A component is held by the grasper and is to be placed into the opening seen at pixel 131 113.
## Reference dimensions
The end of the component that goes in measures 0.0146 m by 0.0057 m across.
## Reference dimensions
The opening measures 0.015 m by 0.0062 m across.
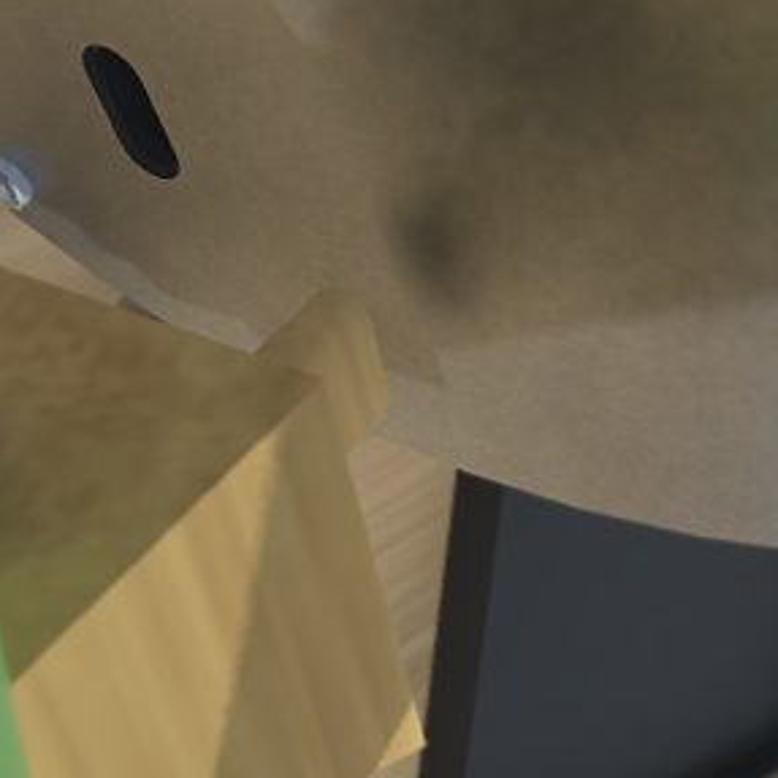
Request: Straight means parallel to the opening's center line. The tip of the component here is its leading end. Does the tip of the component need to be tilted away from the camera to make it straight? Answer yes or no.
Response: no

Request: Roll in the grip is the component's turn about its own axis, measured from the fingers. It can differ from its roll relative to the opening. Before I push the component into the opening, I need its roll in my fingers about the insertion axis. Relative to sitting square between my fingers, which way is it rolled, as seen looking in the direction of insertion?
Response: Clockwise

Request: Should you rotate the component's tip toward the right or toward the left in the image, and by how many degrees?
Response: Toward the left, 5°

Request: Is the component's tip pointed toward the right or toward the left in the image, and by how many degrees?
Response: Toward the right, 5°

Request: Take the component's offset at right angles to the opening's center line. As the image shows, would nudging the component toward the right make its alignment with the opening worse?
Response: Yes

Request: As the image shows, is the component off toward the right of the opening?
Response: Yes
